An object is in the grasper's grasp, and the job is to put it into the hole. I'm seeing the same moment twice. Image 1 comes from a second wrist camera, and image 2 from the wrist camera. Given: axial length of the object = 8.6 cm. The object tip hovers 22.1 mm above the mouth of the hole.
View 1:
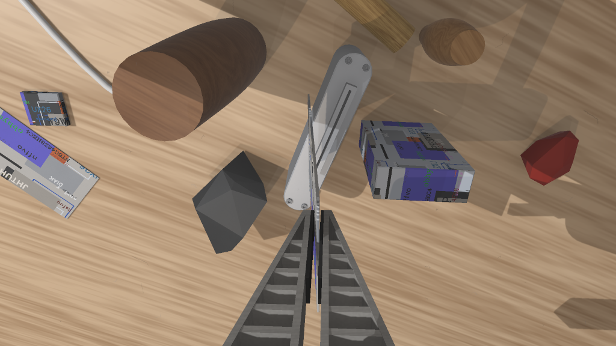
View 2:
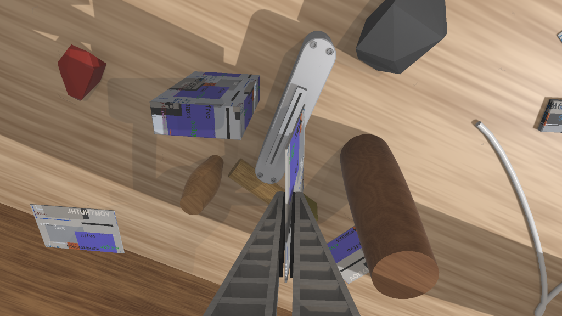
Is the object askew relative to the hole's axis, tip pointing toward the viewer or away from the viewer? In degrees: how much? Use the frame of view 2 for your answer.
away, 7°

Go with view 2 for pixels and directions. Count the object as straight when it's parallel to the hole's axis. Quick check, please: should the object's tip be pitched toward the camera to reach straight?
Yes

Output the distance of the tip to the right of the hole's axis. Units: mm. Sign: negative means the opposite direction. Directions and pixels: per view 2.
12.9

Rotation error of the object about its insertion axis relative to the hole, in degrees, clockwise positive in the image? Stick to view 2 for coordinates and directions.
-22

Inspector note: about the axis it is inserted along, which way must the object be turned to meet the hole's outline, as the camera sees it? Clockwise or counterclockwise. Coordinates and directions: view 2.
clockwise

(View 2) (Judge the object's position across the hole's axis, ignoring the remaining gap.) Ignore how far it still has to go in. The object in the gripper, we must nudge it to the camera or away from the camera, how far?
To the camera, 1.4 mm.

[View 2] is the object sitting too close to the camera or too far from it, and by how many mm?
too far from the camera, 1.4 mm
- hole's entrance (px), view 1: [331, 133]
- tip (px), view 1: [309, 142]
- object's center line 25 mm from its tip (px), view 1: [311, 166]
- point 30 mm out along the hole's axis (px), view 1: [333, 152]
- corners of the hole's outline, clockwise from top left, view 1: [348, 91], [350, 92], [316, 170], [314, 169]
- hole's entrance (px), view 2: [285, 130]
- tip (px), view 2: [303, 148]
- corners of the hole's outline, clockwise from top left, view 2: [299, 93], [301, 94], [272, 163], [270, 162]
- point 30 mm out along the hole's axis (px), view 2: [281, 149]
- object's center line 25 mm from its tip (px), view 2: [300, 162]
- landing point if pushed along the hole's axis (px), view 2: [304, 134]
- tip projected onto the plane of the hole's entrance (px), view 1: [310, 128]

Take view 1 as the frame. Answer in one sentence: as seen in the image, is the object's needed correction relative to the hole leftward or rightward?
Its needed correction is rightward.
